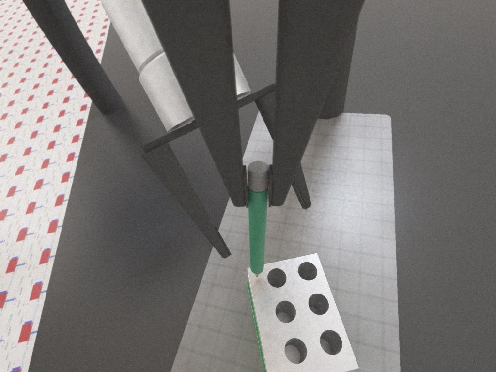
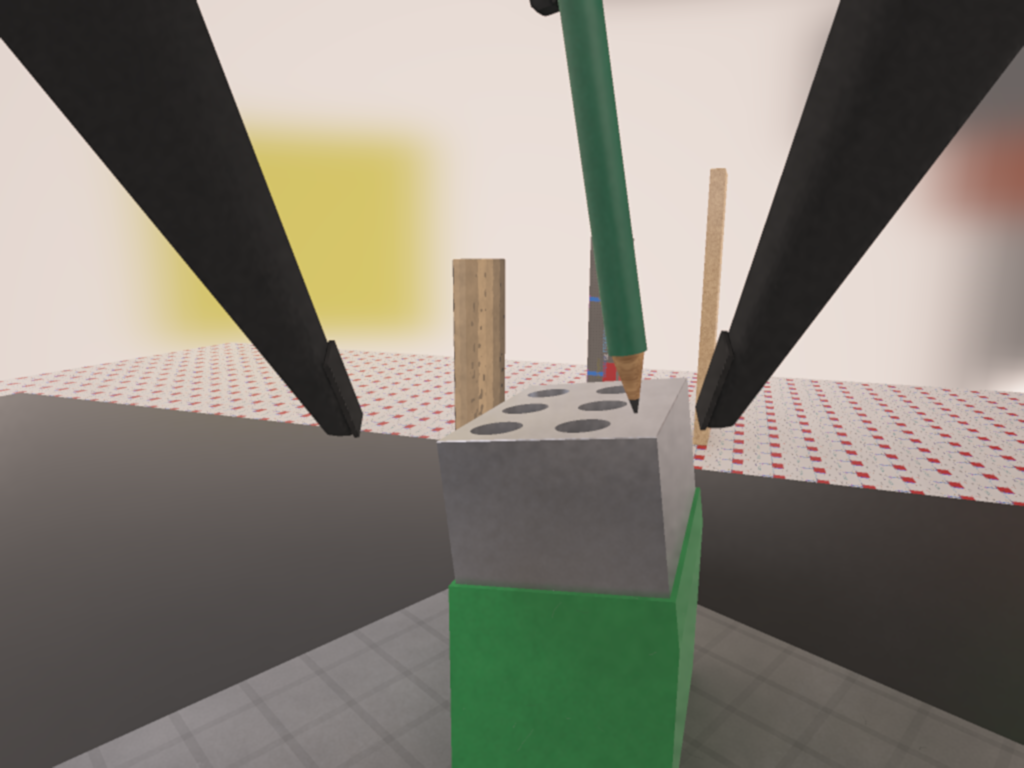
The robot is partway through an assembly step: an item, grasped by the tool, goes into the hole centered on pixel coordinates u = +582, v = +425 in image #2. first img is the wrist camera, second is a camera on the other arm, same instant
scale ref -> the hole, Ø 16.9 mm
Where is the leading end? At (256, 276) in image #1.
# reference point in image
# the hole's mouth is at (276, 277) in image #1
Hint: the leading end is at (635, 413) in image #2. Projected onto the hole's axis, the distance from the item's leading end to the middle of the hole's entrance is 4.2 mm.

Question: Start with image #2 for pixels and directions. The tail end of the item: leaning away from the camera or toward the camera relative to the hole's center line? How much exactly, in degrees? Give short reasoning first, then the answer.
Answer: If it were straight, the item would be seen about 77° from end-on
It's seen about 74° from end-on
Its tail end leans 77 - 74 = 3° toward the camera, so its leading end points away from the camera
Answer: Toward, 3°

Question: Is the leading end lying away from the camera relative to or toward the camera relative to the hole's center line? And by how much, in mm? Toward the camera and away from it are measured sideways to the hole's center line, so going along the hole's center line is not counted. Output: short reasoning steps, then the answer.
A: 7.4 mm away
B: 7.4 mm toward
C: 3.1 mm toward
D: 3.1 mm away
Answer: Image #2: leading end at (635, 413), hole at (582, 425)
Image #1: leading end at (256, 276), hole at (276, 277)
Let g be the gap along the axis, d the offset away from image #2's camera, and s the offset to the right in image #2
s ≈ 15.8 mm
In image #2 it looks 2.2 mm out along the axis: 0.97 g + 0.23 d - 0.01 s = 2.2
In image #1 it looks -1.5 mm out along the axis: 0.31 g - 0.78 d - 0.54 s = -1.5
Solving: g = 4.2 mm, d = -7.4 mm
Answer: B
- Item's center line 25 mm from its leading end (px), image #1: (257, 263)
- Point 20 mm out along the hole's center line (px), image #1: (277, 269)
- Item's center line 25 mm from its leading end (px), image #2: (624, 326)
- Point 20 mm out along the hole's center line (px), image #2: (576, 360)
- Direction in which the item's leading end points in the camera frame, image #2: [0.17, 0.97, 0.20]
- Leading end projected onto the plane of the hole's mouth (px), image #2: (637, 427)
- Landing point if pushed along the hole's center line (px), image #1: (257, 277)
